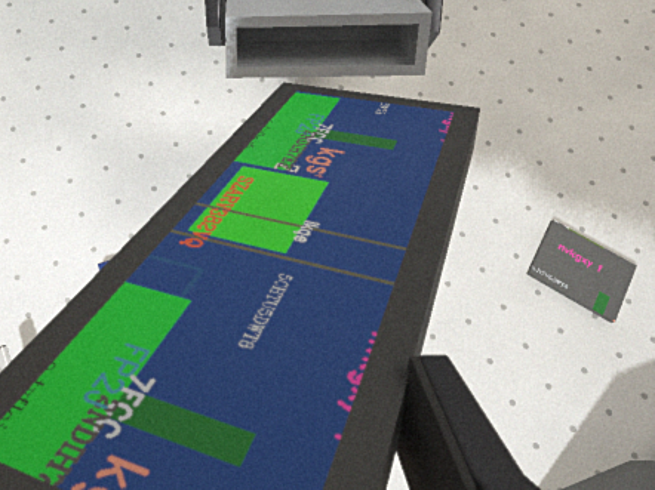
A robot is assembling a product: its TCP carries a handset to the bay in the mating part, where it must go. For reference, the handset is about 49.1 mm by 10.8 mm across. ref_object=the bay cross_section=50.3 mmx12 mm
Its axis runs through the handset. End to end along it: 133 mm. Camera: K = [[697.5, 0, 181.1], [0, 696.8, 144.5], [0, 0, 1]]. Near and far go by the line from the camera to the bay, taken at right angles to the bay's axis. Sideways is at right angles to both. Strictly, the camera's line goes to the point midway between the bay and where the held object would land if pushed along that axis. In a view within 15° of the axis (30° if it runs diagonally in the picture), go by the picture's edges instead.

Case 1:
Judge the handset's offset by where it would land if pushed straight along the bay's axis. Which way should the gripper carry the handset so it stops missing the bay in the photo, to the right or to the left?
It should carry it to the left.
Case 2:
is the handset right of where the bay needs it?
yes
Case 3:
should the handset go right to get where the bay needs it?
no
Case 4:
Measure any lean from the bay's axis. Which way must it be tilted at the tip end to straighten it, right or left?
left
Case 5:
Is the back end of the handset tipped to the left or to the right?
left
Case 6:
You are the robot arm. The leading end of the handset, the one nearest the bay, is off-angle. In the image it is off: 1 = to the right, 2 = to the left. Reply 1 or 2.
1
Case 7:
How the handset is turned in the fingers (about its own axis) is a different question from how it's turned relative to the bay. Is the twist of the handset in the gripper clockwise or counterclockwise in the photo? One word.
counterclockwise
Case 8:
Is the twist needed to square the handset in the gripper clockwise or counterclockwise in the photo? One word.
clockwise
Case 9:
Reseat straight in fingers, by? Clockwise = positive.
+3°
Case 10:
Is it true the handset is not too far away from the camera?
No
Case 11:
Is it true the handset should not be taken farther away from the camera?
Yes
